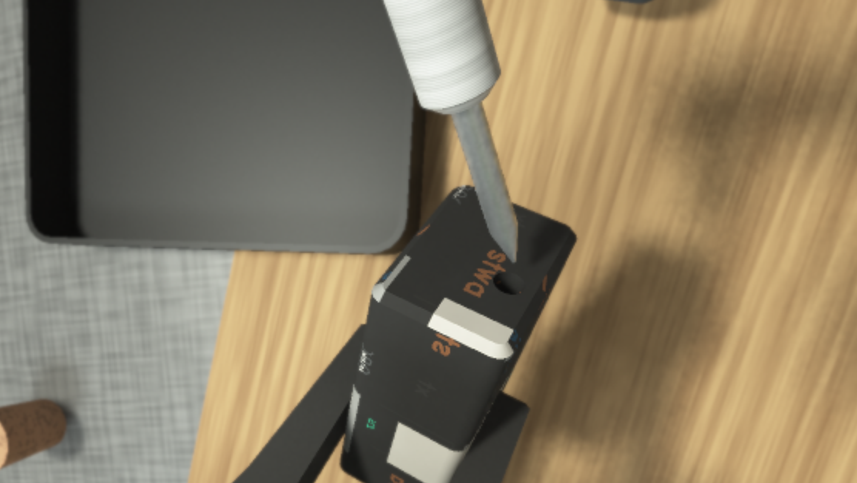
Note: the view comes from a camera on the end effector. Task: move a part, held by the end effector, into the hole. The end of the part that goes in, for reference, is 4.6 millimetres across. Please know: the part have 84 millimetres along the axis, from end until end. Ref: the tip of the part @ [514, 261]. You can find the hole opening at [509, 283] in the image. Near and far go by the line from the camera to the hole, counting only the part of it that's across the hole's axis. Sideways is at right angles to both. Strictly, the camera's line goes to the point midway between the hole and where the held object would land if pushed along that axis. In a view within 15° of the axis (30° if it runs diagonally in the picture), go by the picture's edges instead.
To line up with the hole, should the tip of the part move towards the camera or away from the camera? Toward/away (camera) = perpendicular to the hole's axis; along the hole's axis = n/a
Towards

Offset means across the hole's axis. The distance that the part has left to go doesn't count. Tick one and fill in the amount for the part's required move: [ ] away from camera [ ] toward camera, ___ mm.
Toward camera, 1.0 mm

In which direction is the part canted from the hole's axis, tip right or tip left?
Right
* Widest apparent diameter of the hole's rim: 32 px
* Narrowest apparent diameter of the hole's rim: 21 px
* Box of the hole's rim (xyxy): [493, 271, 524, 294]
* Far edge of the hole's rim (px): [512, 273]
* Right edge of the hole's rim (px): [524, 288]
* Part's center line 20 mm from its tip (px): [481, 157]
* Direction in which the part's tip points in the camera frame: [0.42, 0.71, 0.57]
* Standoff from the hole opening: 3.9 mm
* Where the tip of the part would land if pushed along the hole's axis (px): [507, 278]
